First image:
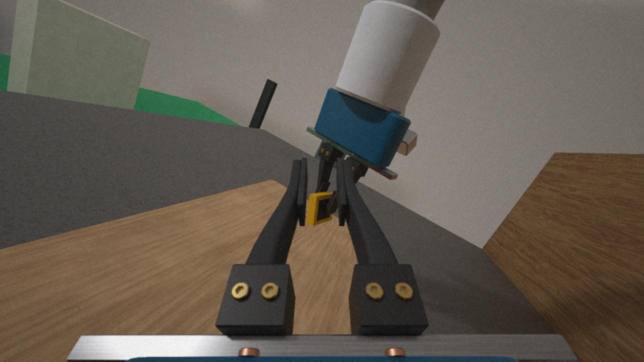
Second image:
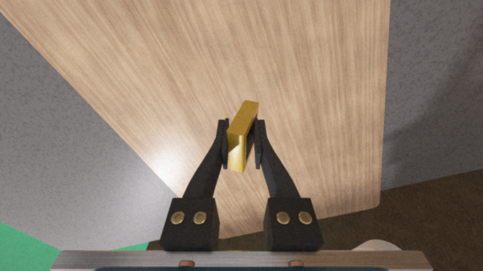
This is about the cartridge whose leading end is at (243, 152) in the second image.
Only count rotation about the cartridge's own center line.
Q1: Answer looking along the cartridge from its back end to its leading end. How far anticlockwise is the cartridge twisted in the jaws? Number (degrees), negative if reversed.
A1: -18

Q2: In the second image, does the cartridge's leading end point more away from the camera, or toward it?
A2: away

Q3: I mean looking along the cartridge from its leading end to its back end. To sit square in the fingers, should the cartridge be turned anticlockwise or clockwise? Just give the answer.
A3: clockwise

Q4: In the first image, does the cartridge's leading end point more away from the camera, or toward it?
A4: toward
